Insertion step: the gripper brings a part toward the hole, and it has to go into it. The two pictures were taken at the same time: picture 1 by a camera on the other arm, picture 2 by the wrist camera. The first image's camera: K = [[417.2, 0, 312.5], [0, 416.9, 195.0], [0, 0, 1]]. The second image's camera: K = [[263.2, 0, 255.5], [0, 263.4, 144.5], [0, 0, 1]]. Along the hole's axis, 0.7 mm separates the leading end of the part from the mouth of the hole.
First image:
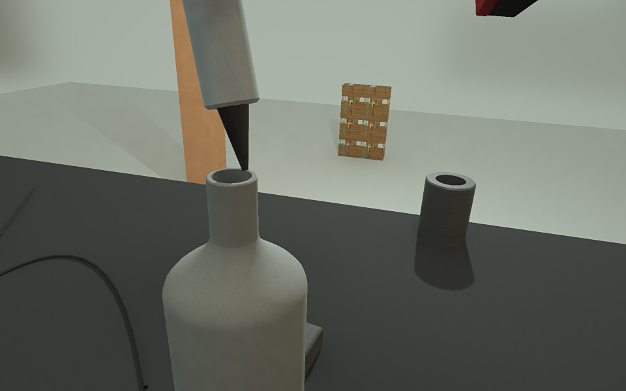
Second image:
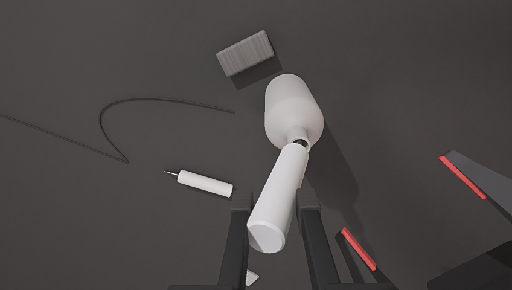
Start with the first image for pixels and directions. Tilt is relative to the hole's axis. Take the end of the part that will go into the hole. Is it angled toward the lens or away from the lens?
Toward the lens
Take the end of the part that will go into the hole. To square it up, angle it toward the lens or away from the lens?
Away from the lens
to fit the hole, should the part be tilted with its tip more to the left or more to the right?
left
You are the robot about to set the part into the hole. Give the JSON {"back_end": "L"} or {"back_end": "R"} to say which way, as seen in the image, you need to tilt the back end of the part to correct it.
{"back_end": "R"}
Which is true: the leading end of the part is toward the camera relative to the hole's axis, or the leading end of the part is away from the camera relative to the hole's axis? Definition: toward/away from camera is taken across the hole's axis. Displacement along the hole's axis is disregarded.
away
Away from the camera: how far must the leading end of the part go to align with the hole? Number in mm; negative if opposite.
-2
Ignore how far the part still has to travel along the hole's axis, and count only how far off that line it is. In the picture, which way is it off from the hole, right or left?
right
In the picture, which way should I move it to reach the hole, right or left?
left
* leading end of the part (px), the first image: (245, 170)
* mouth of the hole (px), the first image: (231, 175)
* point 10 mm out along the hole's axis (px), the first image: (230, 143)
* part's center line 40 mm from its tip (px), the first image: (218, 32)
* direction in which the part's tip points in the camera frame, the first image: [0.16, 0.97, 0.21]
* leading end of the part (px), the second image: (300, 141)
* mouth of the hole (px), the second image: (299, 147)
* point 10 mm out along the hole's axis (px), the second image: (301, 154)
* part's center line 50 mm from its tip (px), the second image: (284, 183)
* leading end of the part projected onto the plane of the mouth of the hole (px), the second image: (300, 140)
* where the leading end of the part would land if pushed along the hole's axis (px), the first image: (245, 172)
